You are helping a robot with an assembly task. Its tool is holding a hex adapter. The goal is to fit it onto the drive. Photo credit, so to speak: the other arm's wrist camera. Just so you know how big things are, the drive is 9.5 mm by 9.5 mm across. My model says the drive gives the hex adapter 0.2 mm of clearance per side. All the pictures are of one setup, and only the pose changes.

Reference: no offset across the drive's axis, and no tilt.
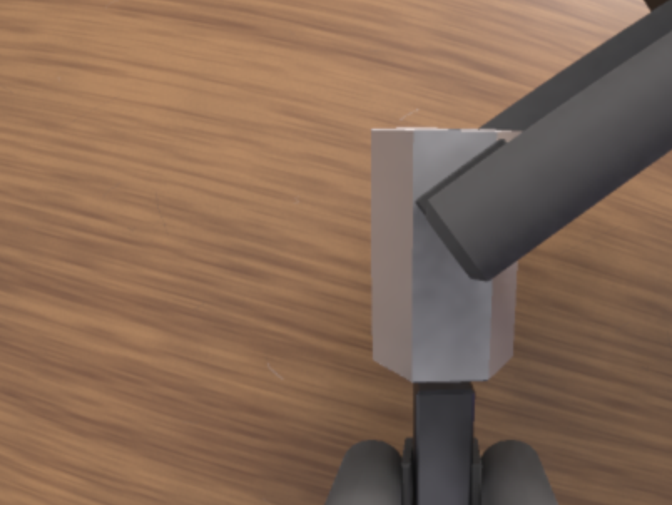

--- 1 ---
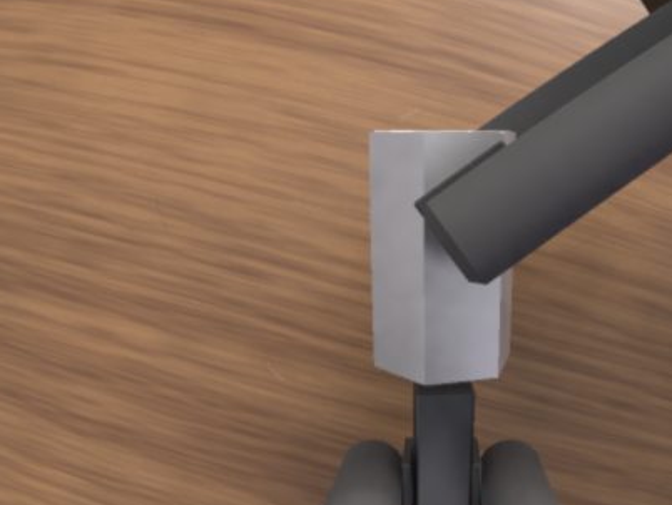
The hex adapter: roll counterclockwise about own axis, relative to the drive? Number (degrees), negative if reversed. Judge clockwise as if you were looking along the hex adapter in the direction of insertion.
+10
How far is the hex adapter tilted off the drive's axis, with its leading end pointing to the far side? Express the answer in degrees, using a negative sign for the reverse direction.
0
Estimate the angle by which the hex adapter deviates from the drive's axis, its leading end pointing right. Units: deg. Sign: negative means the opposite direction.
+1
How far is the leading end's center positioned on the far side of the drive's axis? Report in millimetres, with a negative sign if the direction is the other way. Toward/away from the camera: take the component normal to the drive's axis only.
0
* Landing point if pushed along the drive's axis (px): (443, 379)
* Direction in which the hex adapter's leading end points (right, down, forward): [0.00, 0.95, 0.33]

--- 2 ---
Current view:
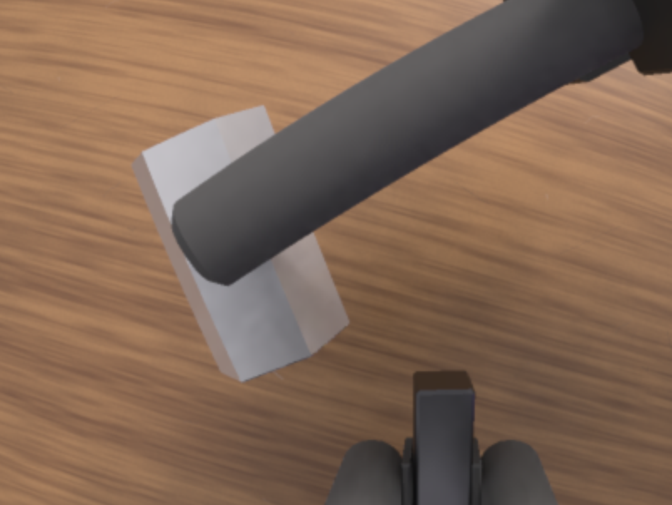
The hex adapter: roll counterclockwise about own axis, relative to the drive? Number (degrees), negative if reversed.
0
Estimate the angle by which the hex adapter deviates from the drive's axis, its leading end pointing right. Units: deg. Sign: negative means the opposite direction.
+20
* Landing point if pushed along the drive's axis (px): (286, 383)
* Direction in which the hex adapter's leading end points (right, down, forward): [0.33, 0.89, 0.32]

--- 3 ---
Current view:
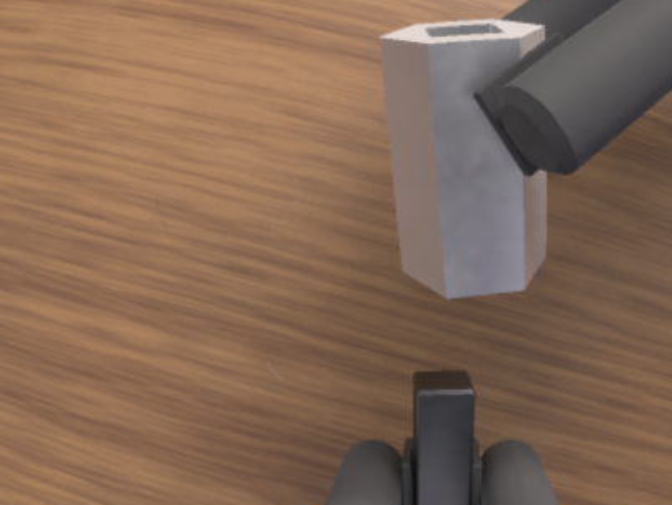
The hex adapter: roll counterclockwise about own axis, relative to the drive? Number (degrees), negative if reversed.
0
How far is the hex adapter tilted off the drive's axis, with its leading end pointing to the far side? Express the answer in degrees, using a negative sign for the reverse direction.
+15
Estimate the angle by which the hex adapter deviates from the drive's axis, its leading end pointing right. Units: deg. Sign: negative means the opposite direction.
+4
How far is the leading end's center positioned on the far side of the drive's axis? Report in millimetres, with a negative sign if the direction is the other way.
+1
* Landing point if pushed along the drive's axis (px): (471, 378)
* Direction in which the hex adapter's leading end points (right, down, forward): [0.06, 0.82, 0.57]

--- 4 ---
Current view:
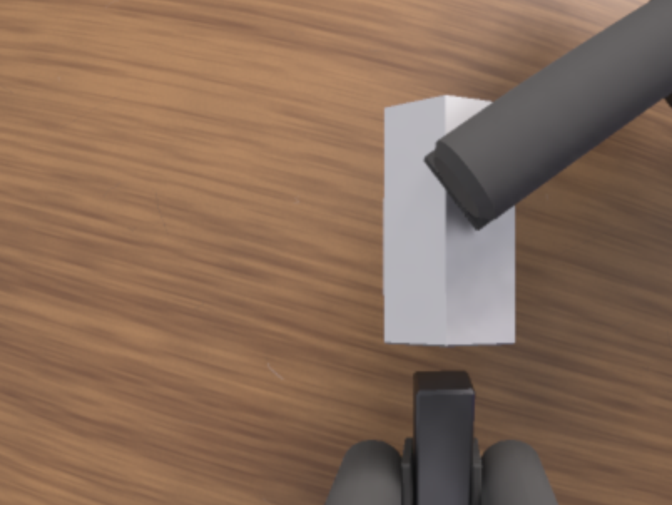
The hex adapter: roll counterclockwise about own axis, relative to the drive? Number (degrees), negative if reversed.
+19
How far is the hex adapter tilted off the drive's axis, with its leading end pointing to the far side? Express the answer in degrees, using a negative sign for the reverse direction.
-15
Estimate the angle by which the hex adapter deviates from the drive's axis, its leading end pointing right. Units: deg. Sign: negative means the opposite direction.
+1
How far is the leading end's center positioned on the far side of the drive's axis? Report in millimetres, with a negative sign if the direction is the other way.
-1
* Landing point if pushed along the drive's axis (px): (451, 382)
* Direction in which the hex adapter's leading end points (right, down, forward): [0.00, 1.00, 0.08]

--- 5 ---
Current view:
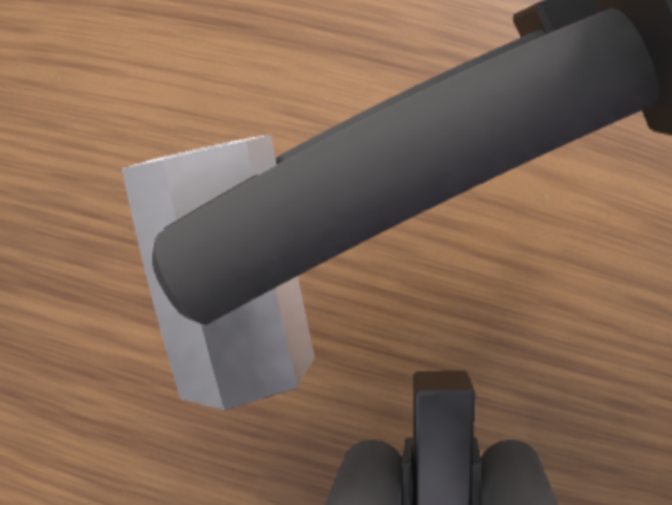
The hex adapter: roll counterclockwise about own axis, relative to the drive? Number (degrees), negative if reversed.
+21
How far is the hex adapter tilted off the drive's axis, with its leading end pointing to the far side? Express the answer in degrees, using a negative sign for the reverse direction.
+1
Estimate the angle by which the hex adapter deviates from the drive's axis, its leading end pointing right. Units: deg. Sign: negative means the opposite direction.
+9
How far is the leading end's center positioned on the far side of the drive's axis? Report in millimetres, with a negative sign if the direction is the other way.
-1
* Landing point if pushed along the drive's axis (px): (249, 389)
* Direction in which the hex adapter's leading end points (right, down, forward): [0.14, 0.92, 0.36]

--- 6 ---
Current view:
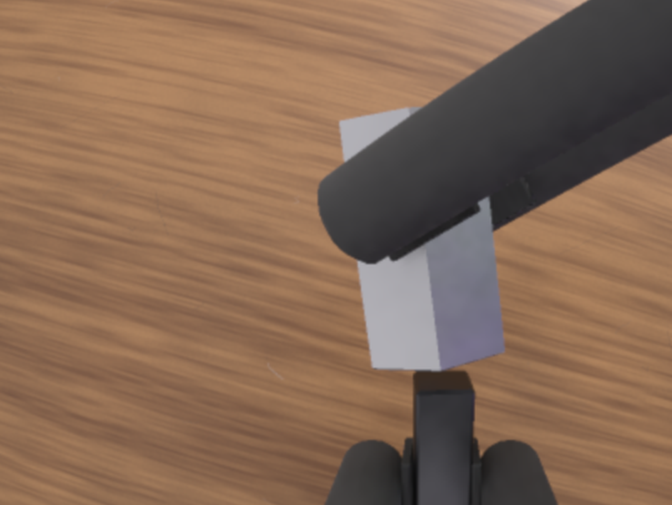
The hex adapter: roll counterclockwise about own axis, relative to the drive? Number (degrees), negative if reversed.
-33
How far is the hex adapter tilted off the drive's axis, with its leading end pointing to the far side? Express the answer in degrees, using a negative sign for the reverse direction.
-5
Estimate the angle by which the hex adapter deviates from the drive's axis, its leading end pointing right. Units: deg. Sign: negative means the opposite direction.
+8
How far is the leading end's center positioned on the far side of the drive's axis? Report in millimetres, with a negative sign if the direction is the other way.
-3
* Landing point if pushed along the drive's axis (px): (436, 387)
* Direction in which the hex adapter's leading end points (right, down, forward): [0.12, 0.96, 0.24]

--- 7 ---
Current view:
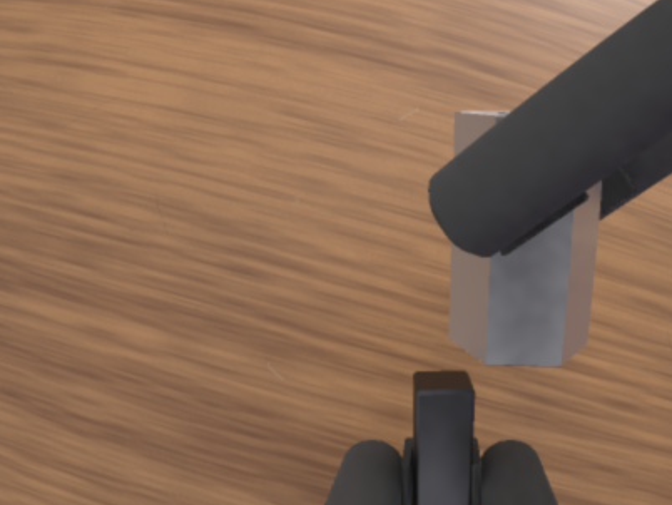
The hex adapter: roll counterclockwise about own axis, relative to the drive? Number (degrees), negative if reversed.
-8
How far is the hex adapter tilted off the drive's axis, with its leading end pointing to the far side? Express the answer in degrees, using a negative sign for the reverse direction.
+3
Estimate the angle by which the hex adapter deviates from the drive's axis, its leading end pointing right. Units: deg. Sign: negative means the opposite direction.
-1
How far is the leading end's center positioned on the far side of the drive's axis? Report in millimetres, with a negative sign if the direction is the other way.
+2
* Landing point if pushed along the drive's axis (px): (516, 378)
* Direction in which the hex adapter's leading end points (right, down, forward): [-0.02, 0.93, 0.37]
